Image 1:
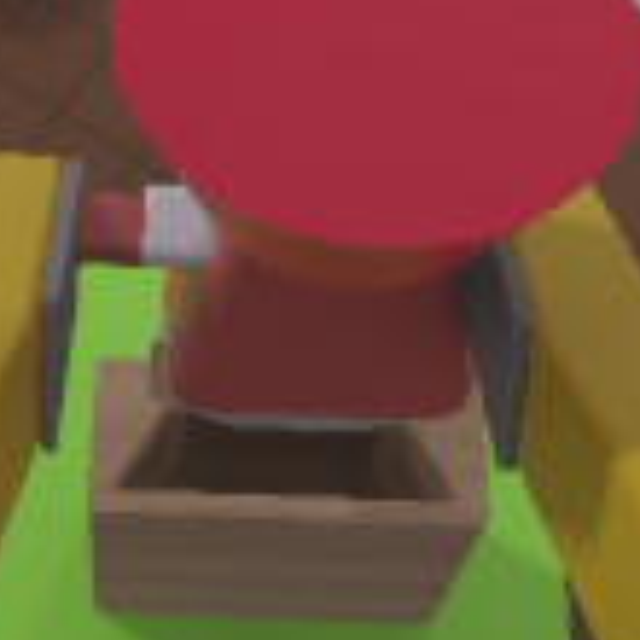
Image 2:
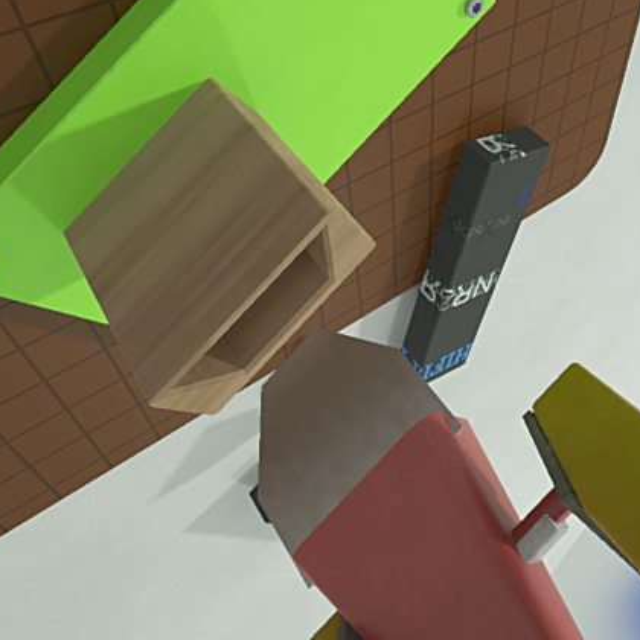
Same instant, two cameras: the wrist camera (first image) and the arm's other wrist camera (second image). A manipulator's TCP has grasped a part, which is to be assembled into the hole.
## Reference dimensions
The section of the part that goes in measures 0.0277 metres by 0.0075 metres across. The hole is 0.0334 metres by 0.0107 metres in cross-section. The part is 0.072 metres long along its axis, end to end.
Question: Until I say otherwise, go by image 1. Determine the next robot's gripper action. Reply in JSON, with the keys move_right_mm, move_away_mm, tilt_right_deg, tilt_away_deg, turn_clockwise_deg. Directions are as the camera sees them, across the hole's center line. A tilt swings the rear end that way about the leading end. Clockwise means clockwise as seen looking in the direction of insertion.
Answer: {"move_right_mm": 0.0, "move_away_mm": 0.1, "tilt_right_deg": 0, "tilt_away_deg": 0, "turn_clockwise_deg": 0}
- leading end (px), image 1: (296, 412)
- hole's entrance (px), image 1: (289, 439)
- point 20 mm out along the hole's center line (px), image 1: (305, 368)
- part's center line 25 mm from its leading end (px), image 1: (317, 313)
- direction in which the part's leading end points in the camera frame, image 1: [-0.05, 0.57, 0.82]
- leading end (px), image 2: (295, 358)
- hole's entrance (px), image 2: (268, 320)
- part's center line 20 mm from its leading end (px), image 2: (370, 465)
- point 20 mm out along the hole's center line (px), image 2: (336, 418)
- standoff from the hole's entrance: 0.0083 m
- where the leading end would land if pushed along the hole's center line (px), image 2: (268, 320)
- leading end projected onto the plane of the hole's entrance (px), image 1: (289, 440)
